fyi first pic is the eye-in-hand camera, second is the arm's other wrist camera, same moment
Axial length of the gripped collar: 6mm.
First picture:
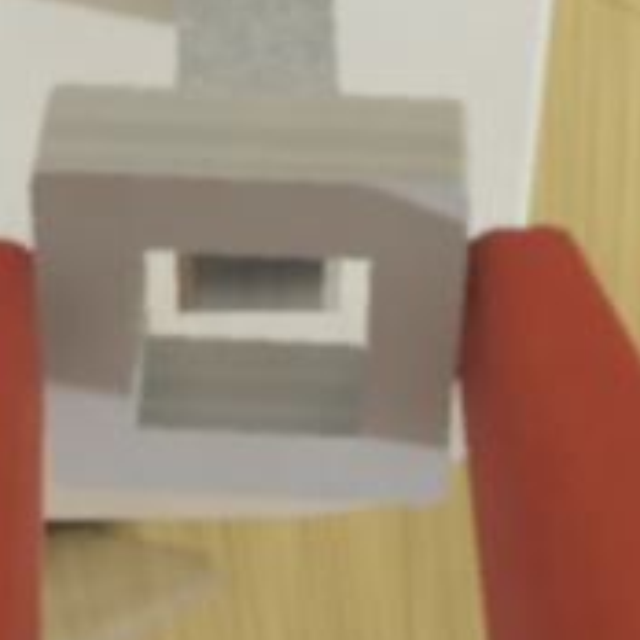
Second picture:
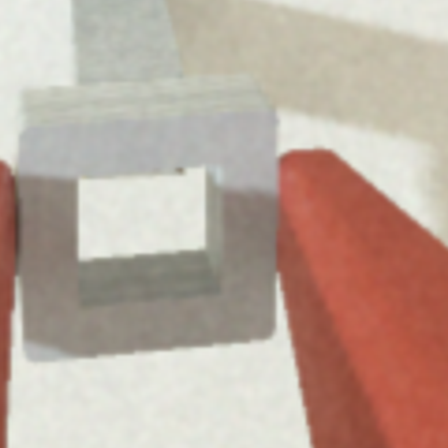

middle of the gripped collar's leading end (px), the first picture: x=257, y=253
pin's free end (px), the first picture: x=258, y=262
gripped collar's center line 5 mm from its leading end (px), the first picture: x=249, y=333
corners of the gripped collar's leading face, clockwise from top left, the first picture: x=46, y=77, x=472, y=94, x=445, y=410, x=68, y=393
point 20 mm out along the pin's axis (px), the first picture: x=264, y=623
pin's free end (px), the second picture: x=132, y=133
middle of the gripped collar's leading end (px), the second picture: x=137, y=192
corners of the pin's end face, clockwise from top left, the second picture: x=90, y=95, x=174, y=92, x=174, y=170, x=91, y=174
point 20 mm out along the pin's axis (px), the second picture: x=156, y=284
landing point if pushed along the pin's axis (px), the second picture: x=134, y=173
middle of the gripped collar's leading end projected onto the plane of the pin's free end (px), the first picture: x=256, y=208

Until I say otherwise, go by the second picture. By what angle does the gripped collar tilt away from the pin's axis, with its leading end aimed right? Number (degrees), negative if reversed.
-4

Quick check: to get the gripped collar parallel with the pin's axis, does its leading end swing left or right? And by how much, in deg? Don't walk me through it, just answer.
4° right

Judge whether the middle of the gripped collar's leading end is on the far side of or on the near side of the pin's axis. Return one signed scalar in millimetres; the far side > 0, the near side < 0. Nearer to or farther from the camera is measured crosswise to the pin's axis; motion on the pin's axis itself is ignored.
3

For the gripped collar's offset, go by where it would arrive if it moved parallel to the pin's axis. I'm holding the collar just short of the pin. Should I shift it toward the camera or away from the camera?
I should shift it toward the camera.

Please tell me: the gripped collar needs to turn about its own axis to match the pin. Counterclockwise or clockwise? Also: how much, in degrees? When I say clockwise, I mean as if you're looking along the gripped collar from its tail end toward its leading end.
0°

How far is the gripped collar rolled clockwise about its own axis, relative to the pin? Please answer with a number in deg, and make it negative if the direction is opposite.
0

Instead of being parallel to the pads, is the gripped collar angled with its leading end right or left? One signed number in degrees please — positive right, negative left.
-6

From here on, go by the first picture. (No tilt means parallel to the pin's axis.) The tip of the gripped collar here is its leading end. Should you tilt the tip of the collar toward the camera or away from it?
toward

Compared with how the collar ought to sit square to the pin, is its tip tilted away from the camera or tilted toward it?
Away from the camera
